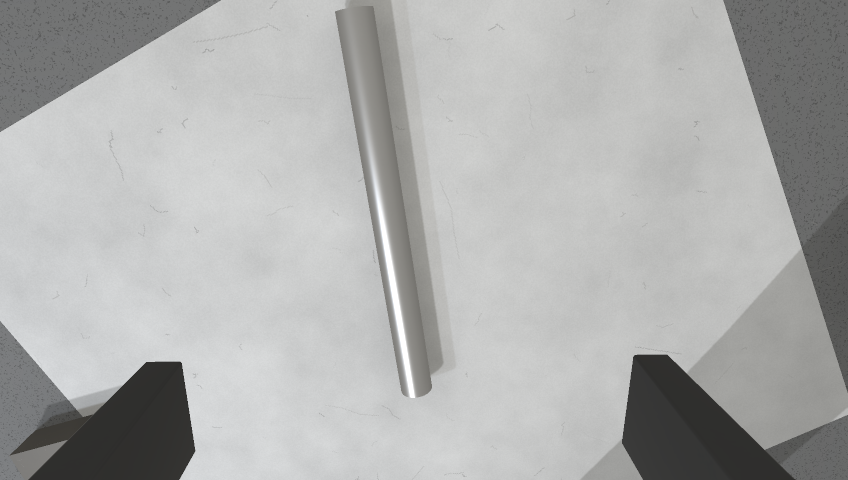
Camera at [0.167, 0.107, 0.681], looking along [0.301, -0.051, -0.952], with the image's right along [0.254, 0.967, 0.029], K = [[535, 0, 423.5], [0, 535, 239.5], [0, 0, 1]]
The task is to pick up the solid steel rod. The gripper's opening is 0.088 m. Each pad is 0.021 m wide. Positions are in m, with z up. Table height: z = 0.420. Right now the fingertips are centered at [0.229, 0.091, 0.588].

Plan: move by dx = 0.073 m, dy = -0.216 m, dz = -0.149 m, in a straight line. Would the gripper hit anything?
No.
